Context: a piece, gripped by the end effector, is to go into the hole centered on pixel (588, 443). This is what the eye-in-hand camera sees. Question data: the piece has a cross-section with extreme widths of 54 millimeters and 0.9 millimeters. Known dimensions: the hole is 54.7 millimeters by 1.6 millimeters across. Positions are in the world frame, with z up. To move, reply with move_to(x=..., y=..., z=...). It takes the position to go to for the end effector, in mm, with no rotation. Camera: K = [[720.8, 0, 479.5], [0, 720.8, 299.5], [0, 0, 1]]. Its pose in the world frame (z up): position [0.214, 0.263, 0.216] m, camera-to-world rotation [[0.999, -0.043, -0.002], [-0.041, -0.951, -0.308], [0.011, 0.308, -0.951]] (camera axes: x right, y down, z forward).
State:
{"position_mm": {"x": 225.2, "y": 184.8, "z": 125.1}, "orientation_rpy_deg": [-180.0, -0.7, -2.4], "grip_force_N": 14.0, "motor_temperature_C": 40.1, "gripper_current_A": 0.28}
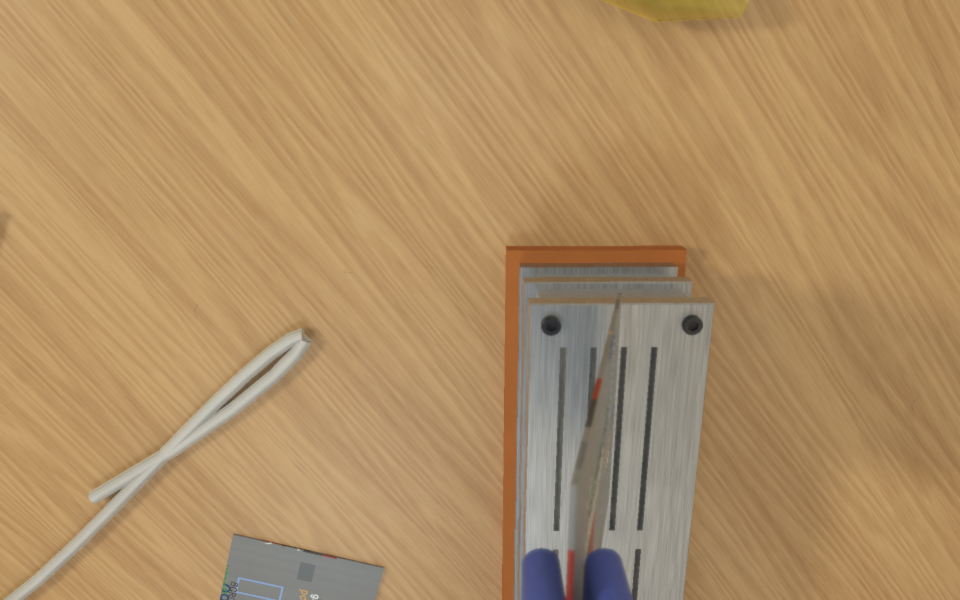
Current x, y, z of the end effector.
{"x": 225.2, "y": 184.8, "z": 125.1}
